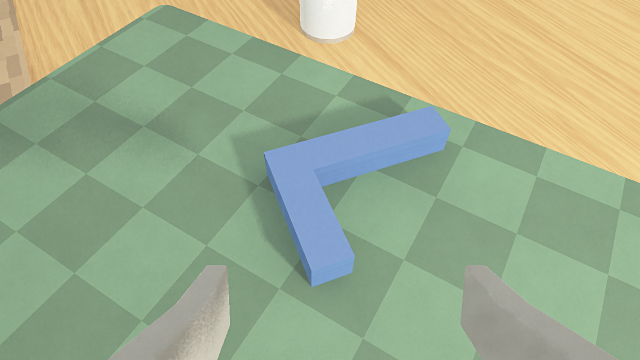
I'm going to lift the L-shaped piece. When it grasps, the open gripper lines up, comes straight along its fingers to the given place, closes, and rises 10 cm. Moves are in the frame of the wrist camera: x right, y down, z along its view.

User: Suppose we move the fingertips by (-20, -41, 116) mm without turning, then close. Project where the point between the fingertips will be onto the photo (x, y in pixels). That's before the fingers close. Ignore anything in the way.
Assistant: (299, 172)

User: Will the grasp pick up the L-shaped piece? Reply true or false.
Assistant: false

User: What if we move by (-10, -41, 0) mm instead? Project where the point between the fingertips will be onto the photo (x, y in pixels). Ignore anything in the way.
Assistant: (313, 166)

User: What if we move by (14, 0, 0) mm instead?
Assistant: (391, 296)

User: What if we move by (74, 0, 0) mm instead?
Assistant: (580, 295)
